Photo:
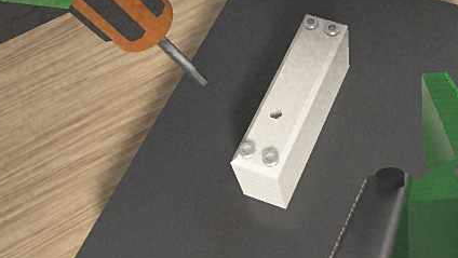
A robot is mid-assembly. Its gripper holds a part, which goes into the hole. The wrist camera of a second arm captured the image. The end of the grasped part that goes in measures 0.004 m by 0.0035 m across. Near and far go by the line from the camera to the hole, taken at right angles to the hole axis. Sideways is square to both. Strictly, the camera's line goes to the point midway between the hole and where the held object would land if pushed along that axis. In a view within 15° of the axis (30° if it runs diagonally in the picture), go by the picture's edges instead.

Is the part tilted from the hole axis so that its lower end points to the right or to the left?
right
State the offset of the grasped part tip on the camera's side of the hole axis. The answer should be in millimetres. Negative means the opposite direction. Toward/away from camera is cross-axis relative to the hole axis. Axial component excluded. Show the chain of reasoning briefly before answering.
Lower end at [203, 81], hole at [275, 113]
Gap along the axis ≈ 7.0 mm
Pushed straight in, it lands at [207, 91]
Its miss has a component of 41.6 px further from the camera
Scale that way ≈ 2.29 px/mm
Offset = 41.6 / 2.29 = 18.2 mm
Answer: -18.2
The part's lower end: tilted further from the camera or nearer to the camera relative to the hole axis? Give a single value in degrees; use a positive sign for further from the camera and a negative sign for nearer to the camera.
+2
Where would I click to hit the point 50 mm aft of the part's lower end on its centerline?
[128, 9]
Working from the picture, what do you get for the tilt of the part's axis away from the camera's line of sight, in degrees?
37°
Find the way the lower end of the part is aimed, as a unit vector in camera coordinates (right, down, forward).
[0.23, 0.38, 0.89]
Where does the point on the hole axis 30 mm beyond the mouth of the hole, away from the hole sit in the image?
[264, 67]
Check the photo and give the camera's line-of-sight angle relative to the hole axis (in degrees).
30°
